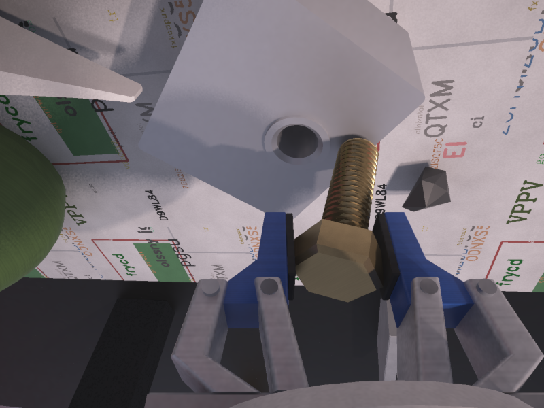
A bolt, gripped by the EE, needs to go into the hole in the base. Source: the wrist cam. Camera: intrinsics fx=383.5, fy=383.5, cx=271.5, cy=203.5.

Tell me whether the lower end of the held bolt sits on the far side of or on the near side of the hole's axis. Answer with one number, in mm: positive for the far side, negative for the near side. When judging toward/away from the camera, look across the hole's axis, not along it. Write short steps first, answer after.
Tip at (358, 153), hole at (296, 145)
Gap along the axis ≈ 1.2 mm
Pushed straight in, it lands at (358, 151)
Its miss has a component of 4.3 px to the far side
Scale that way ≈ 1.98 px/mm
Offset = 4.3 / 1.98 = 2.2 mm
Answer: +2.2
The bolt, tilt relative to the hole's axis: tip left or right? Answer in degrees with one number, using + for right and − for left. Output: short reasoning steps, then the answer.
Tip at (358, 153)
50 mm back along its center line: (338, 253)
If it were straight, that would be at (361, 256)
The difference has a component of 23.3 px left
At about 3.3 px/mm, that's 23.3 / 3.3 = 7.1 mm
Its back end leans asin(7.1 / 50) = 8° that way, so its tip points right
Answer: +8
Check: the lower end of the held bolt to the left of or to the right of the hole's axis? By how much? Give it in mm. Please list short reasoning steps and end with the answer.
Tip at (358, 153), hole at (296, 145)
Gap along the axis ≈ 1.2 mm
Pushed straight in, it lands at (358, 151)
Its miss has a component of 61.5 px right
Scale that way ≈ 2.52 px/mm
Offset = 61.5 / 2.52 = 24.4 mm
Answer: 24.4 mm right
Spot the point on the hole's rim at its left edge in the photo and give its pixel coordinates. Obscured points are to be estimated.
(276, 144)
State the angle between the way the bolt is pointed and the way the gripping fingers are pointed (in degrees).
16
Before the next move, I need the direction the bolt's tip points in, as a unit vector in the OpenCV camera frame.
[0.27, -0.71, 0.65]
